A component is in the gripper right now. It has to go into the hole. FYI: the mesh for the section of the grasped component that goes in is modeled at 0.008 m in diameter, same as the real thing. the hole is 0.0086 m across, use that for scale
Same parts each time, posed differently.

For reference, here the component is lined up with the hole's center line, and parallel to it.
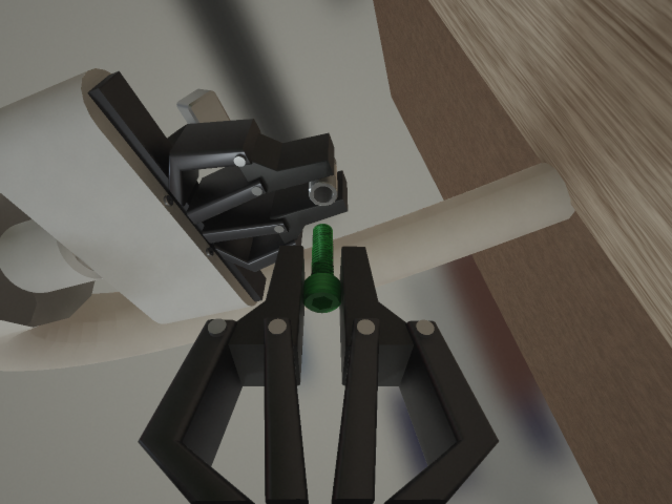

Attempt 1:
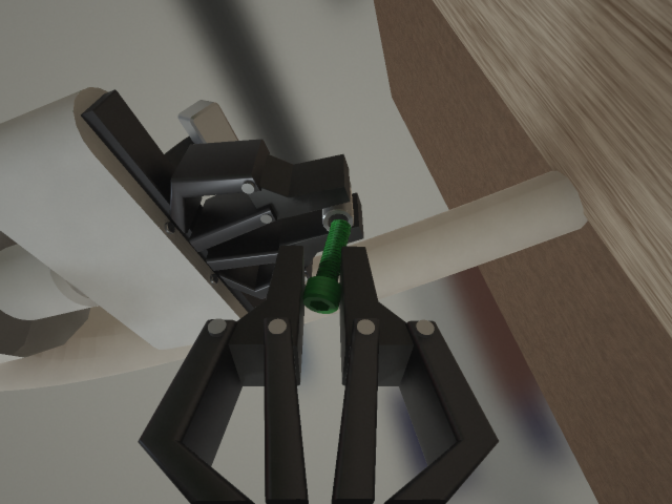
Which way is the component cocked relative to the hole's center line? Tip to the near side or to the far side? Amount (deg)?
8 degrees to the near side
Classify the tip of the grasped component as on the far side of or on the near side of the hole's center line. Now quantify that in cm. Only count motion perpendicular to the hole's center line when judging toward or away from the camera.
0.32 cm to the near side
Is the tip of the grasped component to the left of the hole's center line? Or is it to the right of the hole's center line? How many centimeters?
0.11 cm right

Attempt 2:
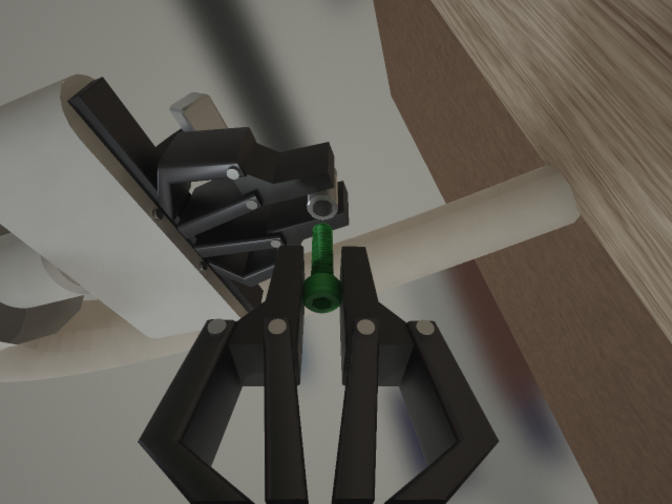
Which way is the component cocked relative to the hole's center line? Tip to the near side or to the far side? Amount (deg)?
0 degrees
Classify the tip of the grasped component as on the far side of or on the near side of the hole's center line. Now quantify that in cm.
0.17 cm to the far side

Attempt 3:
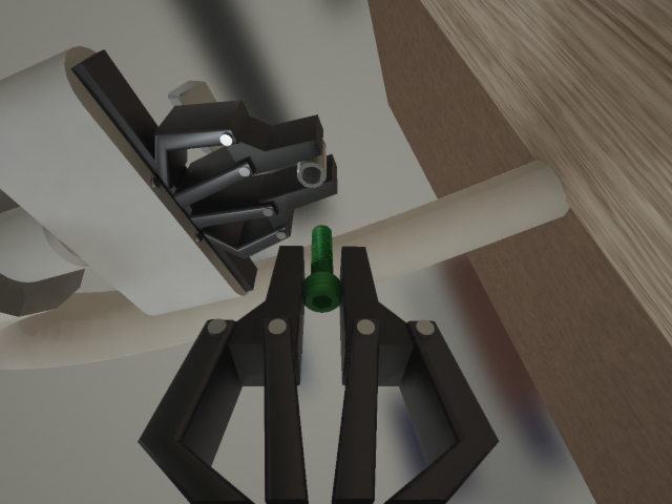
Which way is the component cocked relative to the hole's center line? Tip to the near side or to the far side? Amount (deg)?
1 degree to the far side
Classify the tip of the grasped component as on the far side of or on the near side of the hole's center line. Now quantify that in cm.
0.79 cm to the far side
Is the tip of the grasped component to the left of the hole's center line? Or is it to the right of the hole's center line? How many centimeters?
0.46 cm right

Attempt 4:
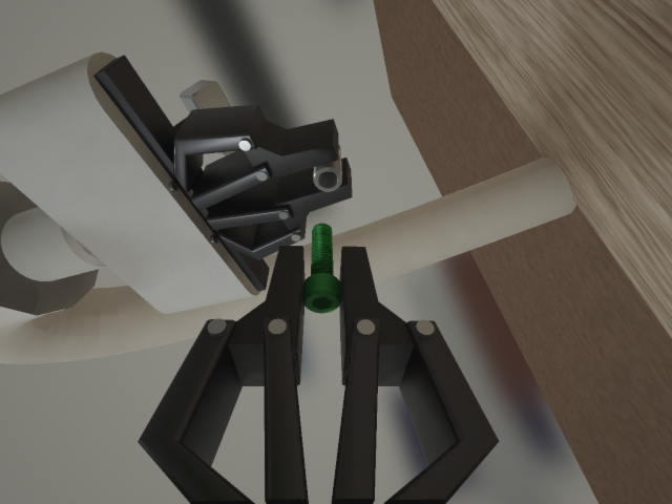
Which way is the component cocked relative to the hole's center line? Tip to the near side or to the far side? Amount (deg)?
1 degree to the near side
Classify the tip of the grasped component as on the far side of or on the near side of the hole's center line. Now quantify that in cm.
0.41 cm to the far side
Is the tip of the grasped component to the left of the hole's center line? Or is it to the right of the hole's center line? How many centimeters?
0.23 cm left

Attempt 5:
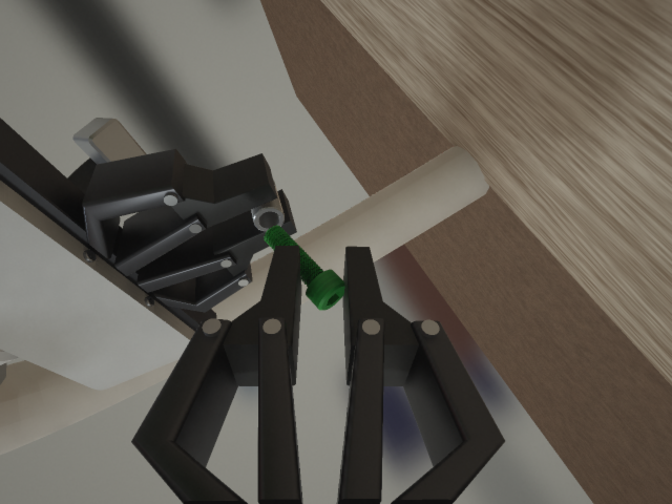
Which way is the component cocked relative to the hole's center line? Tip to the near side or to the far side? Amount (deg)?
12 degrees to the near side
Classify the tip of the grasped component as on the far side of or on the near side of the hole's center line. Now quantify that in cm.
0.46 cm to the near side
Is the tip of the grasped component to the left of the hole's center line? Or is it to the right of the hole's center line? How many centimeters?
0.00 cm

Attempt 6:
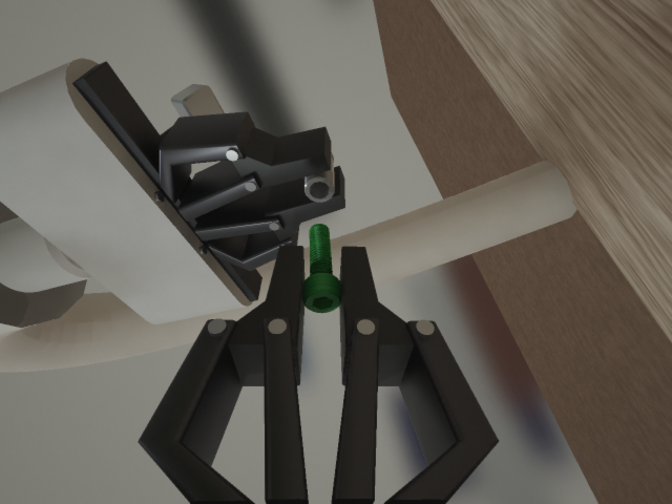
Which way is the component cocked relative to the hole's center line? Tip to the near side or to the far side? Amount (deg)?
0 degrees
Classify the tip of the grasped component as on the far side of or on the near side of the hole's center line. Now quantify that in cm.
0.45 cm to the far side
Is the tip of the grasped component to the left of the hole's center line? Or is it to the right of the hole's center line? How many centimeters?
0.03 cm right
